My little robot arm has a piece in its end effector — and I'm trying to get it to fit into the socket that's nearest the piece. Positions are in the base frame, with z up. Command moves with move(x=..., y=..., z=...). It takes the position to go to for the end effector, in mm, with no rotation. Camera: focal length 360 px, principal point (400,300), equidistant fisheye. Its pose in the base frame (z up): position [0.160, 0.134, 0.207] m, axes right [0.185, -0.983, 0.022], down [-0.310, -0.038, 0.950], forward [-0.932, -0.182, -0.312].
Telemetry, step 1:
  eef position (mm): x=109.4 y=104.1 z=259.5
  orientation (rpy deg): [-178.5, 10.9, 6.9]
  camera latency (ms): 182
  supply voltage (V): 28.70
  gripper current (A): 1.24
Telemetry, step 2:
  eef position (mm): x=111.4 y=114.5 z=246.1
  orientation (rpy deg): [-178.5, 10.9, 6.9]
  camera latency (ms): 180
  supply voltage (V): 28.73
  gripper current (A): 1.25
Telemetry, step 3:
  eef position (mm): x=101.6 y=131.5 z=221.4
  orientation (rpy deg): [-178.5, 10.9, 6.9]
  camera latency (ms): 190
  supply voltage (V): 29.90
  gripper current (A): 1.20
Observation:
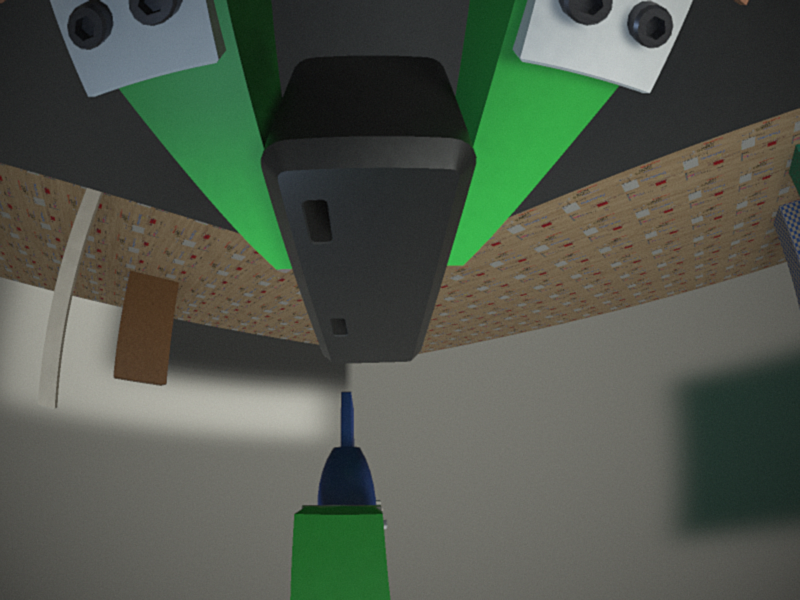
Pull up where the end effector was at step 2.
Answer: x=111.4 y=114.5 z=246.1
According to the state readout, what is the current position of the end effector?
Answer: x=101.6 y=131.5 z=221.4
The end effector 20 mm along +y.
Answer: move(x=101.6, y=151.5, z=221.4)
